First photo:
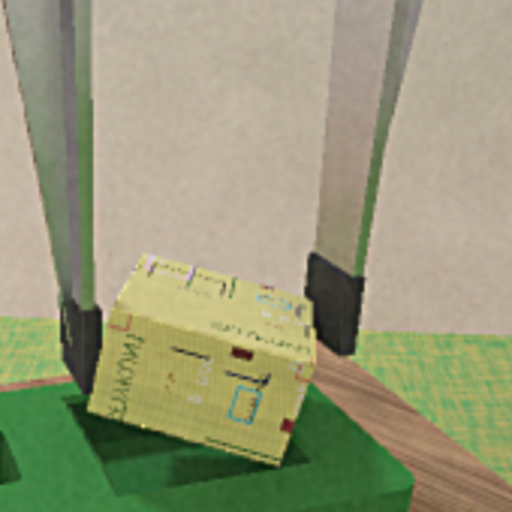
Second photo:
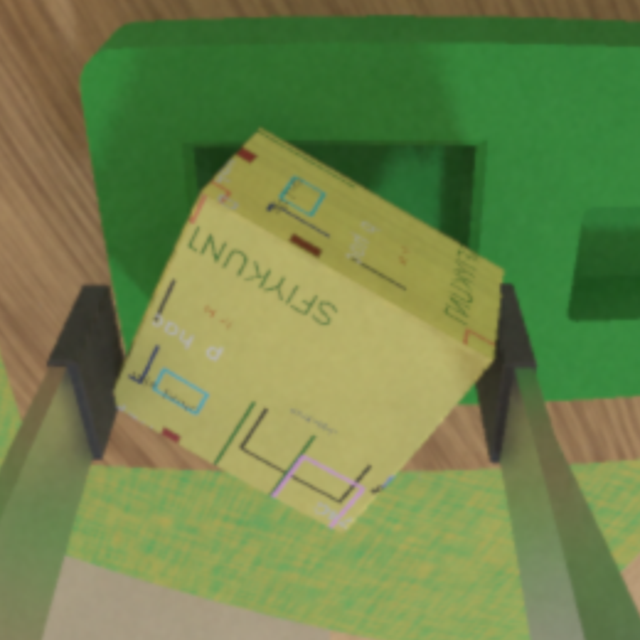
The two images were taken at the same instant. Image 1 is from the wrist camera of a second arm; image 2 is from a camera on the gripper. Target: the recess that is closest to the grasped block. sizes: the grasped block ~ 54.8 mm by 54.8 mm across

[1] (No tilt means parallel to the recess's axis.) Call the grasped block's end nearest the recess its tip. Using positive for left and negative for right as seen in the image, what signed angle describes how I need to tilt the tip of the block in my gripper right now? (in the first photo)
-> -13°
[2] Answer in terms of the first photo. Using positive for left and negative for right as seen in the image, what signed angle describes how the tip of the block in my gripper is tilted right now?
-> 13°
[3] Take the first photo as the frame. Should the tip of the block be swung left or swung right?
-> It should be swung right.
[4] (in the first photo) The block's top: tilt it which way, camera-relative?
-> Toward the camera.
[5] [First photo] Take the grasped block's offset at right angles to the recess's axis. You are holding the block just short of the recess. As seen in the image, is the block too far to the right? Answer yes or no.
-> Yes
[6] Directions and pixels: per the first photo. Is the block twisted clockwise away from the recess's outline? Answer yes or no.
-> Yes
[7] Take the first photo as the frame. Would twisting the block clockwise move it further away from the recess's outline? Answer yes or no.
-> Yes
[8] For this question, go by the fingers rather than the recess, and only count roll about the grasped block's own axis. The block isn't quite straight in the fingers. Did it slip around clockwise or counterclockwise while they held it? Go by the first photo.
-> It slipped around clockwise, 28 degrees.
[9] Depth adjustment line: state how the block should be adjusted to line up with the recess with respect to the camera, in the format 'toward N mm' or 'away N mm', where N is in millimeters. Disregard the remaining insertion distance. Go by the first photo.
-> toward 2.4 mm
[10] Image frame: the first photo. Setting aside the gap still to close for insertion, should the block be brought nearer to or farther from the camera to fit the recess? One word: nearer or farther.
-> nearer
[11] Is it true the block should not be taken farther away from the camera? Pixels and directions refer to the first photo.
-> Yes
